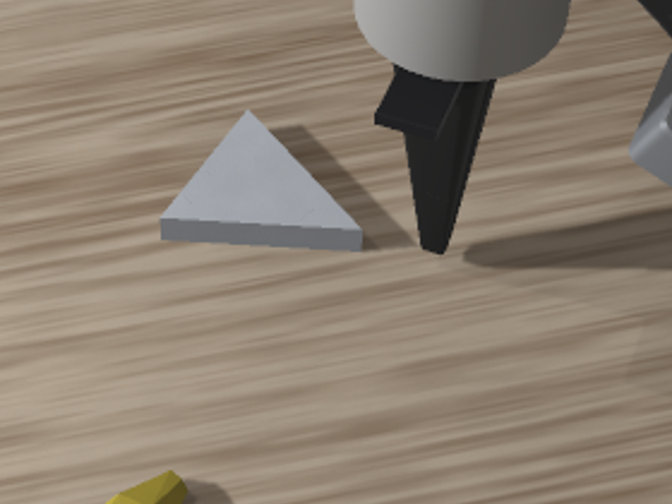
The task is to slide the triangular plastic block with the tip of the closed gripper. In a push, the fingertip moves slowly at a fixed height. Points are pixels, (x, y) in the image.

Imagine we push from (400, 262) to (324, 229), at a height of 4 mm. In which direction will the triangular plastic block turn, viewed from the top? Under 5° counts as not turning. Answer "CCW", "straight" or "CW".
straight
